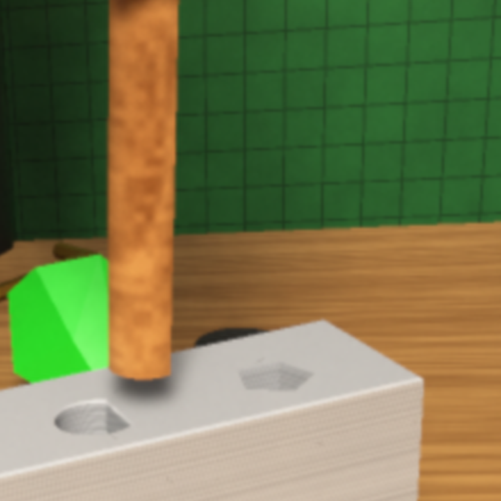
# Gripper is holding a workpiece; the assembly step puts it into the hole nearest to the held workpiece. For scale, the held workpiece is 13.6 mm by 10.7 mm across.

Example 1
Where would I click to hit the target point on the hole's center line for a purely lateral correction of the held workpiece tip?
[92, 378]

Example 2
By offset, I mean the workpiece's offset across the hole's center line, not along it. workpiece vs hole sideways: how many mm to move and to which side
10 mm, left

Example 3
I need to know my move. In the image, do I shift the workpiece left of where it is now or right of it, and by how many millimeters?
Left of it, 10 mm

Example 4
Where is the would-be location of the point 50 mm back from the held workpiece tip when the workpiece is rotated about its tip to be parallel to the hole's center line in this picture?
[135, 105]

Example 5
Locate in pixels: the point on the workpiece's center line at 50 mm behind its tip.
[147, 102]

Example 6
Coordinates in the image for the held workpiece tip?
[143, 366]

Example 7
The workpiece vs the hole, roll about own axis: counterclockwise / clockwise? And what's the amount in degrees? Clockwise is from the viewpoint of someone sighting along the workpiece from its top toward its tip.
Clockwise, 12°

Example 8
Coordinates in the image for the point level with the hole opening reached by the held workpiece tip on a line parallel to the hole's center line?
[144, 404]

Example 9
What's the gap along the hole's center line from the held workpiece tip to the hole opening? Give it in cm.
0.8 cm

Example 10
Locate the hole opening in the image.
[94, 417]

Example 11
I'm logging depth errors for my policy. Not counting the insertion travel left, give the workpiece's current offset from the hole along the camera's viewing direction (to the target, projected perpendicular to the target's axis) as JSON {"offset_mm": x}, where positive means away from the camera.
{"offset_mm": 5}

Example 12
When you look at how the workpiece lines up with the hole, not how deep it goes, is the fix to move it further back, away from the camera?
No

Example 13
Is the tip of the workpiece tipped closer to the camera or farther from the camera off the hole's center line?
Closer

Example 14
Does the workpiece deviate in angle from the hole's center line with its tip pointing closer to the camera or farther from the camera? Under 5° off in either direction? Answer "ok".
ok
